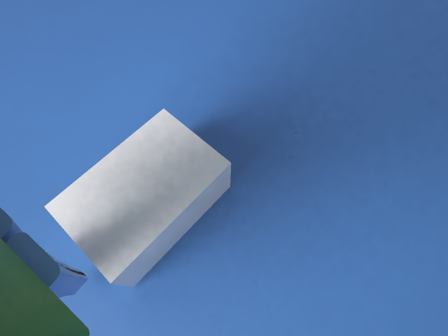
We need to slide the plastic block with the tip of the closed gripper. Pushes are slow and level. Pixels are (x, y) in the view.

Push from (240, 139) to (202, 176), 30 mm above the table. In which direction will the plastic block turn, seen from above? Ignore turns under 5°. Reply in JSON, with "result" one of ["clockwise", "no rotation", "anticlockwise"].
{"result": "clockwise"}
